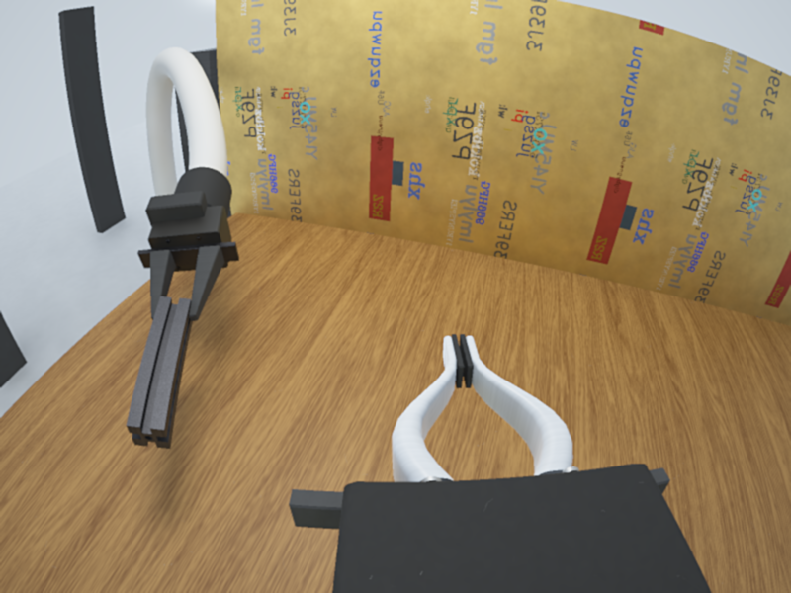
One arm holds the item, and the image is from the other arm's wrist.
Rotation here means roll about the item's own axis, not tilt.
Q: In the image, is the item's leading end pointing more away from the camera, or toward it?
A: Toward
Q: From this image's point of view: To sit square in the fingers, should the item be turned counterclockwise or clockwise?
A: Counterclockwise
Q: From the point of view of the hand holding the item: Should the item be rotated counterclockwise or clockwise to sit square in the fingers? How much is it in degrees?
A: 11° clockwise
